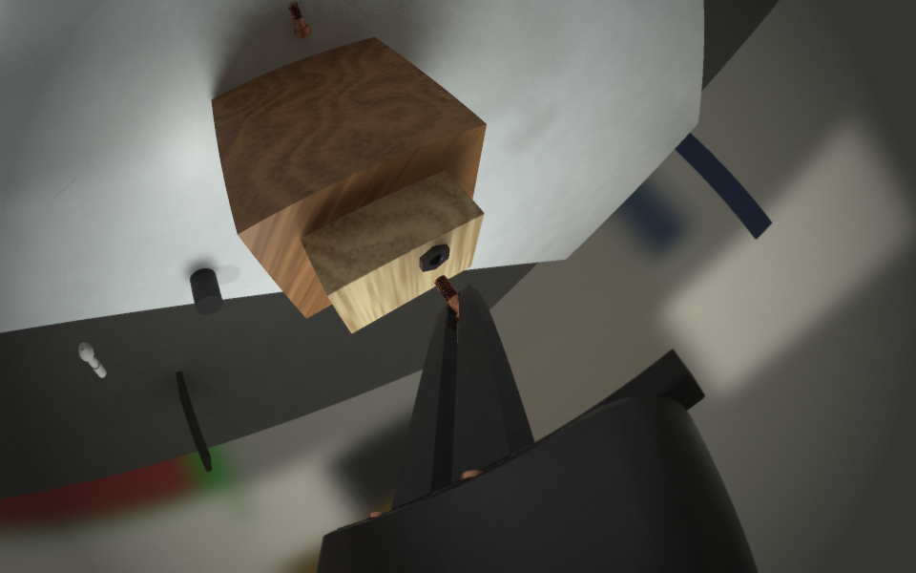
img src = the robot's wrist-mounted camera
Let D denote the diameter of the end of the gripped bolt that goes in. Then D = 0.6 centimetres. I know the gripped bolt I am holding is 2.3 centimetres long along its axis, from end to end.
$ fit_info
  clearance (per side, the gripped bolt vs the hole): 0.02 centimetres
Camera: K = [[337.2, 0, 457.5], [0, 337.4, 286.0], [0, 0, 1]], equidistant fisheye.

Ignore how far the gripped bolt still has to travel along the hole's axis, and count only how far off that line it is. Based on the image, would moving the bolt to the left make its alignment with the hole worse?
Yes
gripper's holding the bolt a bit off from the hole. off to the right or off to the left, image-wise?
to the left
